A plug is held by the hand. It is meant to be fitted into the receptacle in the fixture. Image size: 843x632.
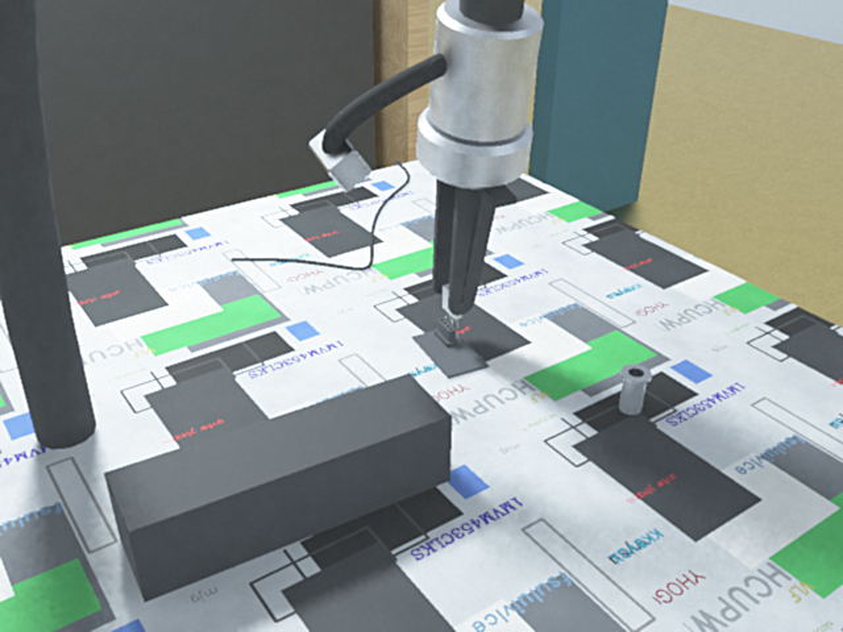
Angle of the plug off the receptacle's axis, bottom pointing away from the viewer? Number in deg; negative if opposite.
-1

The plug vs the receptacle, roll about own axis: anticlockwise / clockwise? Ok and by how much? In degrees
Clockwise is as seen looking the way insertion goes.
Unclear from this view: somewhere between 5° clockwise and 23° anticlockwise. A closer look or another angle would help.

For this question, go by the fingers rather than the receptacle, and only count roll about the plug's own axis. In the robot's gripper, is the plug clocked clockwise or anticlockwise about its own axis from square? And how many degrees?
Hard to tell from this view: somewhere between 6° clockwise and 21° anticlockwise. A closer look or another angle would help.

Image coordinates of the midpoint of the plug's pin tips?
(451, 322)

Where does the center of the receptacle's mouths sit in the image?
(446, 324)

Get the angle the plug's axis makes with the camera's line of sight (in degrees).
59

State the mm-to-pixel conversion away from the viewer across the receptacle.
0.7

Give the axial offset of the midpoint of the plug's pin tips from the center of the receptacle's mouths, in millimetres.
0.3

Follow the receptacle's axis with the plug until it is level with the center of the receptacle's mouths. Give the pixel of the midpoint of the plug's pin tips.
(451, 323)

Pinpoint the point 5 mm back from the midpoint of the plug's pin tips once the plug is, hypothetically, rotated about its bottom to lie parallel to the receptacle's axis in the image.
(451, 317)
